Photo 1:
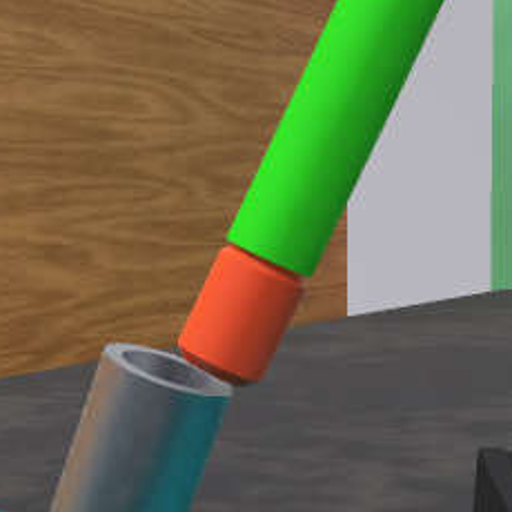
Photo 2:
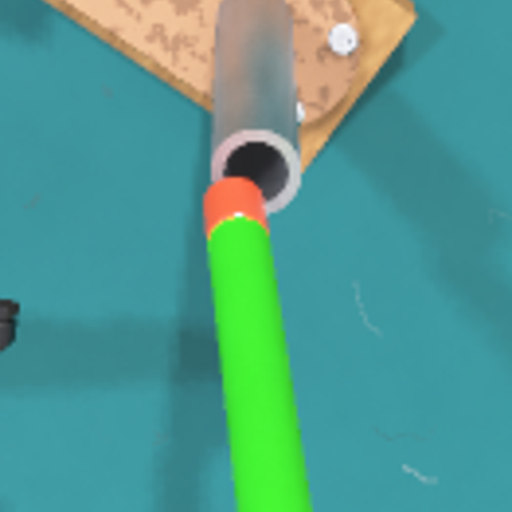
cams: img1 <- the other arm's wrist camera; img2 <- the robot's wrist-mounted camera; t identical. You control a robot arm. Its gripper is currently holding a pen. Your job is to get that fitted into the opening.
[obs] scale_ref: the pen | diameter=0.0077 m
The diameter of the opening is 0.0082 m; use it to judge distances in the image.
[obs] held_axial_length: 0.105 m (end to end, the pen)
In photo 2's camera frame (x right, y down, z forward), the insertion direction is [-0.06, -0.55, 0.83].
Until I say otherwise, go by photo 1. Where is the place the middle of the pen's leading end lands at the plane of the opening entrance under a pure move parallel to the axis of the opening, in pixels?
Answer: (208, 389)

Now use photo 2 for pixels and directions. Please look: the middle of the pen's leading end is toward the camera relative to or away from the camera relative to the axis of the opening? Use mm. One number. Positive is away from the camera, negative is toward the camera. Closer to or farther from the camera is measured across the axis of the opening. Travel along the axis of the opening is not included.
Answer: 3.1

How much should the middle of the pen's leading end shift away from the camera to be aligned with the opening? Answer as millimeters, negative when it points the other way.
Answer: -3.1

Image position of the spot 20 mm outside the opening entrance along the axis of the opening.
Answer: (257, 238)

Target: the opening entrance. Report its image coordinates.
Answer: (256, 172)

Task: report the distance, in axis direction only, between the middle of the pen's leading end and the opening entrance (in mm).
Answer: 1.5

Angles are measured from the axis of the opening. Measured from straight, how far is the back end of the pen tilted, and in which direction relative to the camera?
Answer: 7°, away from the camera

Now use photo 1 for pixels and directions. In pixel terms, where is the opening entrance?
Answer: (168, 369)

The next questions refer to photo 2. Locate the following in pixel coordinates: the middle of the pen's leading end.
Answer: (233, 200)

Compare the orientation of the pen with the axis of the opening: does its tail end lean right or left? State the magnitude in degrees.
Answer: 4 deg right

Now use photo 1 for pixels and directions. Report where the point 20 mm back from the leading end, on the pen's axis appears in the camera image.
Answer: (319, 150)

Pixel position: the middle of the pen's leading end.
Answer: (214, 372)

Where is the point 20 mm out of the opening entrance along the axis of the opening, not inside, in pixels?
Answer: (246, 143)

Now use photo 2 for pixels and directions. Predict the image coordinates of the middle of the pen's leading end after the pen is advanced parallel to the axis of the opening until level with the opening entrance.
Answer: (233, 195)

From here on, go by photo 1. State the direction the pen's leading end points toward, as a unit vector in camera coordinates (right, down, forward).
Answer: [-0.42, 0.90, 0.16]

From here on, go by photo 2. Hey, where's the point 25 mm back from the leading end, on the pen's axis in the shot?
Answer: (247, 310)
